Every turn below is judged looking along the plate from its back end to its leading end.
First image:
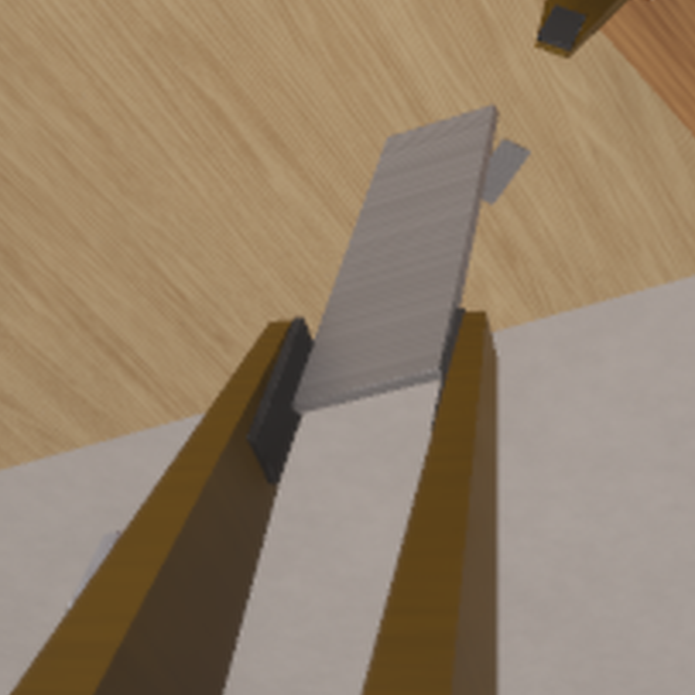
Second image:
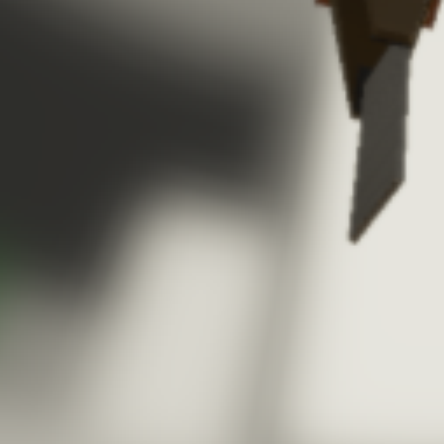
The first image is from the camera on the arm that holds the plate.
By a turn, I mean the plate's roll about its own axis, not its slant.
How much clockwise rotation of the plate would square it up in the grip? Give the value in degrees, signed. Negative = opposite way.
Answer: 16
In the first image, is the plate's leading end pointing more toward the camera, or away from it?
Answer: away
